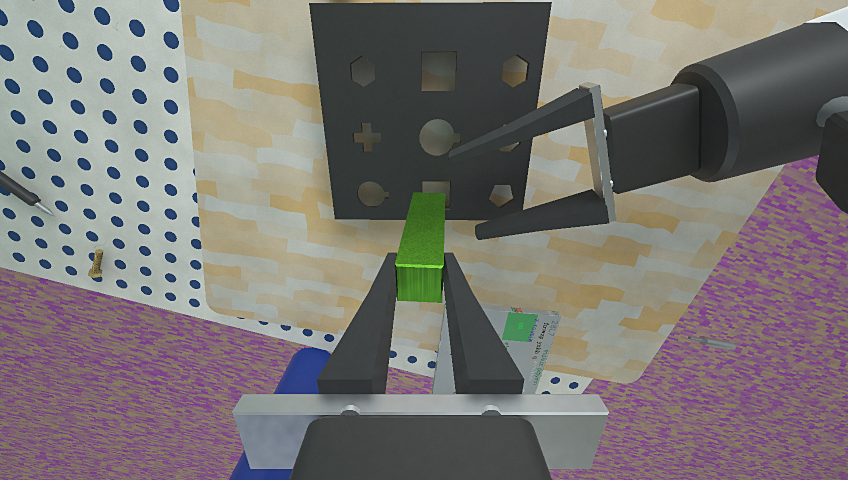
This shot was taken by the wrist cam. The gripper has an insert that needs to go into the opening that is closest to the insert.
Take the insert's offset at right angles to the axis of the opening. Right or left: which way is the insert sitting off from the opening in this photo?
left

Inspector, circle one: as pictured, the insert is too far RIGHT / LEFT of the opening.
Left

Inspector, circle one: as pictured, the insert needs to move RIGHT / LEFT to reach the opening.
Right

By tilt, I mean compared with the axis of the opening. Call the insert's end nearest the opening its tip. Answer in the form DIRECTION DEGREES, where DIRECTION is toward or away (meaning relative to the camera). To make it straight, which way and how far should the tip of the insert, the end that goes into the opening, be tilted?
away 6.1

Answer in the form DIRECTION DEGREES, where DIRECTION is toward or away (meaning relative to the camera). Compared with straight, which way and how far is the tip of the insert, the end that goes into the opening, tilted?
toward 6.1

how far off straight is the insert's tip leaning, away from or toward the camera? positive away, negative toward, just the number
-6.1°

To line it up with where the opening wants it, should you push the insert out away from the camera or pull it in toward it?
Push out

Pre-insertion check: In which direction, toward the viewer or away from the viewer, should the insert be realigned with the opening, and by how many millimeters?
Away from the viewer, 2 mm

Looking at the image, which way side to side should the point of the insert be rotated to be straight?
Left
